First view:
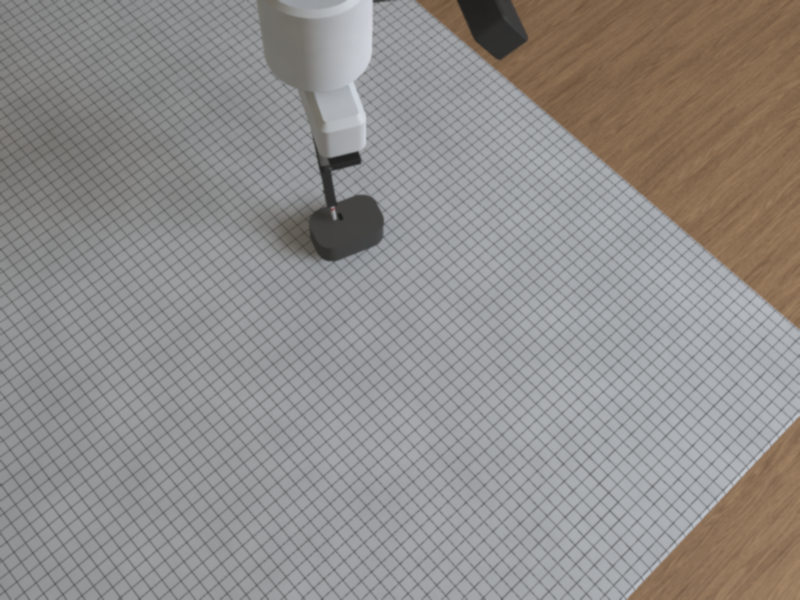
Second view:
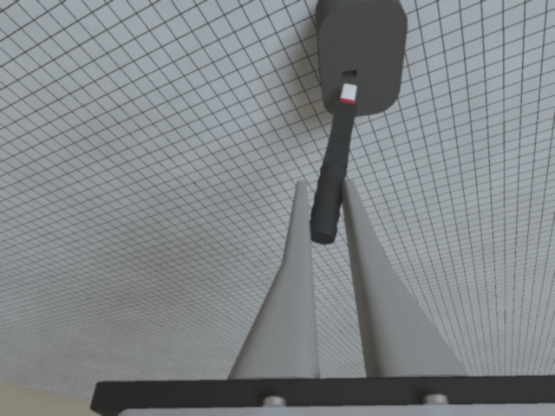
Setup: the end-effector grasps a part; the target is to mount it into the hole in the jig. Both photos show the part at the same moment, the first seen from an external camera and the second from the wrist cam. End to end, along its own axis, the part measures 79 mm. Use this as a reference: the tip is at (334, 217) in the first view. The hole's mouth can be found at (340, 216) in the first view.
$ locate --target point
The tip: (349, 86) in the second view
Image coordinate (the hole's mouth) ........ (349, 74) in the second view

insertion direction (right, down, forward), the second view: [-0.01, -0.79, 0.62]
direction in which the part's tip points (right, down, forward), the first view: [0.07, 0.61, 0.79]
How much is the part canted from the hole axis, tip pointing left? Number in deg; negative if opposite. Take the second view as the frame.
-14
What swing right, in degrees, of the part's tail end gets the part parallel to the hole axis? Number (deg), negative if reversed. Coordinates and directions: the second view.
14
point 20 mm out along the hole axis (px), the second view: (355, 102)
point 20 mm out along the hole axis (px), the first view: (339, 202)
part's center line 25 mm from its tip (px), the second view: (342, 124)
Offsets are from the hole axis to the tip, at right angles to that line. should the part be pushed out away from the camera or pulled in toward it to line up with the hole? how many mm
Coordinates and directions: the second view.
pulled in toward the camera, 4.7 mm
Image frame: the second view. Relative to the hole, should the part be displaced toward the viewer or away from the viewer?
Toward the viewer
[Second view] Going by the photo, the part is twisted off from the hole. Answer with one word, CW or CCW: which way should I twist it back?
CCW
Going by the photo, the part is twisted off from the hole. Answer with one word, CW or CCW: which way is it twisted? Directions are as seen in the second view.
CW
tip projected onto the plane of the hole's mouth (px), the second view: (349, 83)
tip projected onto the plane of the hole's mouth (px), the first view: (334, 218)
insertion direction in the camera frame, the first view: [-0.04, 0.43, 0.90]
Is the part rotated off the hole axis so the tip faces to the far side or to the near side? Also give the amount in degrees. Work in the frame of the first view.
12 degrees to the near side
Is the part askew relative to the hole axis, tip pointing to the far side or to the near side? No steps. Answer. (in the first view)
near side
